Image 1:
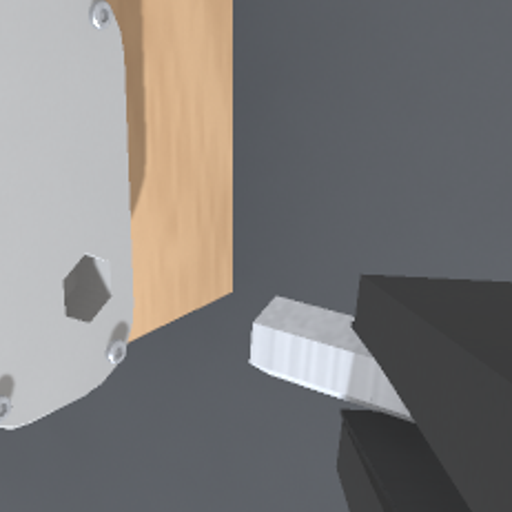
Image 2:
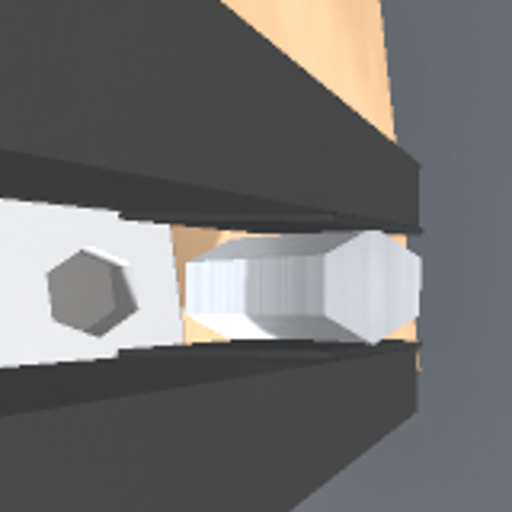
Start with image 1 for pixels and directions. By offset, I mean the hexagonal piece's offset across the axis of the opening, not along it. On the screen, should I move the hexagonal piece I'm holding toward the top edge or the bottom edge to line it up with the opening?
bottom

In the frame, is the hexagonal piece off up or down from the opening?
up

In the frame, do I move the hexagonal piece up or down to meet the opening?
down

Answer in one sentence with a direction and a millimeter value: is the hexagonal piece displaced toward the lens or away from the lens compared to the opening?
It is displaced 2.8 mm away from the lens.

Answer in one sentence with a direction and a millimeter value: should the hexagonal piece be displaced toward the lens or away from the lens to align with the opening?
It should be displaced 2.8 mm toward the lens.

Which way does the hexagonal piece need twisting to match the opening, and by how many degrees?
Counterclockwise, 7.4°
